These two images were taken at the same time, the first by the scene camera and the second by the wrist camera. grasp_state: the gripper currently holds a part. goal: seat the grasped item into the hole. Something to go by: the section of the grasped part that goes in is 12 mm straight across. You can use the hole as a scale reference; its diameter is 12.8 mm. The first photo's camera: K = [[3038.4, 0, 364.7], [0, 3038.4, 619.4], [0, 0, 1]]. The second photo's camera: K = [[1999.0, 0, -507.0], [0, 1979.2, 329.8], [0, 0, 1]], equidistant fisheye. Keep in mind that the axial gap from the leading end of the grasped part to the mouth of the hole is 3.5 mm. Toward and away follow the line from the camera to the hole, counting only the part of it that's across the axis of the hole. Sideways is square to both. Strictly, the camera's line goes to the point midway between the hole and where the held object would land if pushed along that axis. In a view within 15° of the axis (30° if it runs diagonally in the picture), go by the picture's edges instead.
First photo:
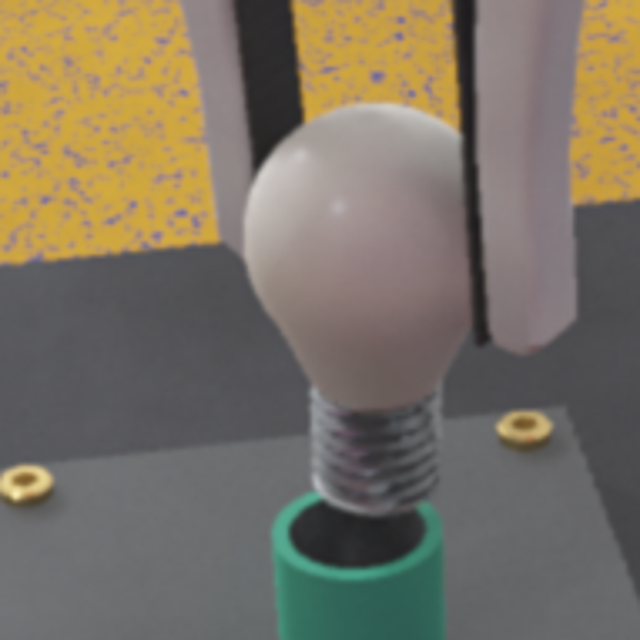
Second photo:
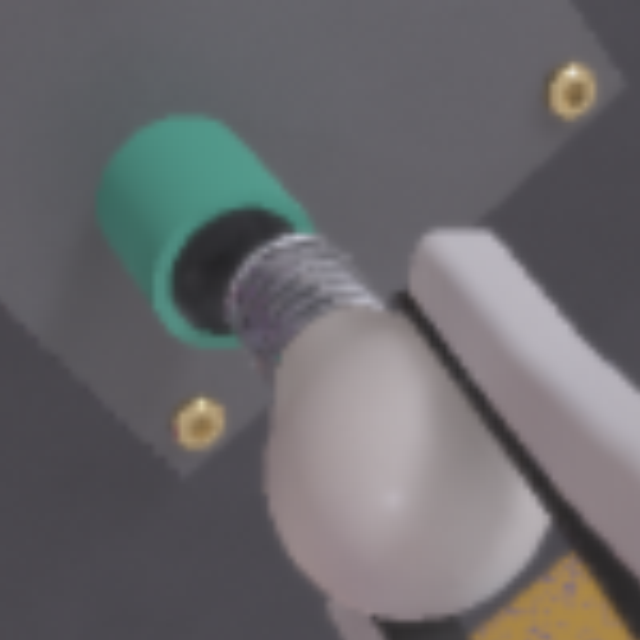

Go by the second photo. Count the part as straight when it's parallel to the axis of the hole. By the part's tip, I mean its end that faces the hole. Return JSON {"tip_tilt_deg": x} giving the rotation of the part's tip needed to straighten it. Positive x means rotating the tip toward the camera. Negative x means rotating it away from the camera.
{"tip_tilt_deg": -2}

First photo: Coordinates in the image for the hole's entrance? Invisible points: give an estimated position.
(357, 530)

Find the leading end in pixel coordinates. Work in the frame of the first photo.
(376, 482)

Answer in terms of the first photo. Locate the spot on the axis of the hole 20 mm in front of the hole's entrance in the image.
(348, 343)

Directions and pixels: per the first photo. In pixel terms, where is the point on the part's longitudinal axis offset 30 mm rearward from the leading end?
(375, 196)

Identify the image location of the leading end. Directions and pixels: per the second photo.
(285, 288)

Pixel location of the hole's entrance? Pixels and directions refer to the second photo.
(237, 271)

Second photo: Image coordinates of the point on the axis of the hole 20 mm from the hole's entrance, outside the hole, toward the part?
(330, 394)

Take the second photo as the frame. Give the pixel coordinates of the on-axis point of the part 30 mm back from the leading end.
(433, 502)

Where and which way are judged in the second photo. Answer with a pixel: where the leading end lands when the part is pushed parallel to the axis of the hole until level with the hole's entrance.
(270, 269)

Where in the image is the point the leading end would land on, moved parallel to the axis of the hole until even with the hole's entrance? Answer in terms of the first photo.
(377, 513)

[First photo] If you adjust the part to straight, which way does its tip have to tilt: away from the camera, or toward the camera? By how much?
Toward the camera, 2 degrees

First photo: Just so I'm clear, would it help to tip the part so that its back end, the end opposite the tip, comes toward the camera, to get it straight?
No
